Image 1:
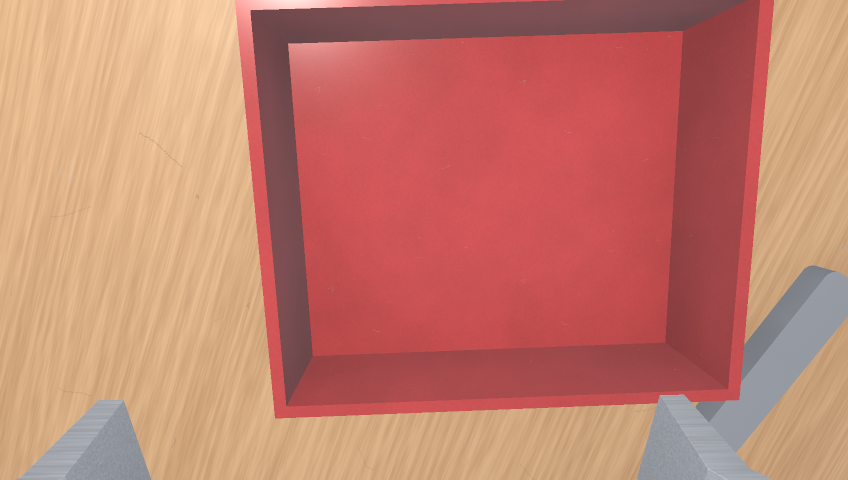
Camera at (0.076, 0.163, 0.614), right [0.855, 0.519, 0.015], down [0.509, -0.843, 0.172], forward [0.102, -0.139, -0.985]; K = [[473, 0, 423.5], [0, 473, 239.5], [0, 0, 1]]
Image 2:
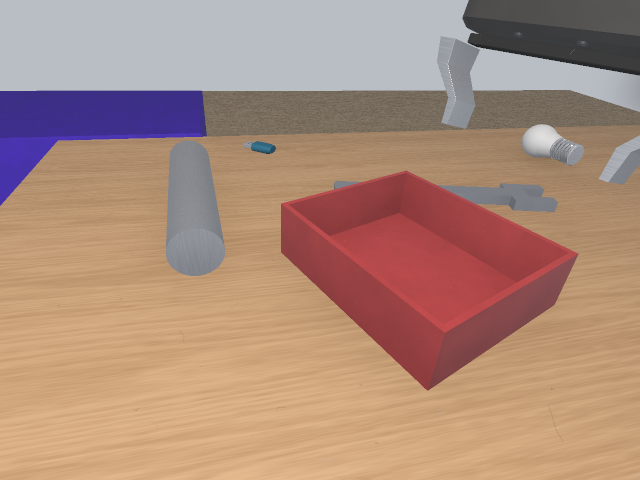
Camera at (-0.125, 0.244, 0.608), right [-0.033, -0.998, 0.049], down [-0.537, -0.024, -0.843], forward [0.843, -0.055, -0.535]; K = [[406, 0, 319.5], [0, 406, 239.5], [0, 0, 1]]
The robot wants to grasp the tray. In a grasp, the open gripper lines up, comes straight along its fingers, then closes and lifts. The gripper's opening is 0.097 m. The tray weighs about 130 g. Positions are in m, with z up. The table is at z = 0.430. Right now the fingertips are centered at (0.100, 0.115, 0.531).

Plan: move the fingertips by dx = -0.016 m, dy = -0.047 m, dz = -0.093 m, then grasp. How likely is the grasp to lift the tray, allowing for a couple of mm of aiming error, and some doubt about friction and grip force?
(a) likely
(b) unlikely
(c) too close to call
b
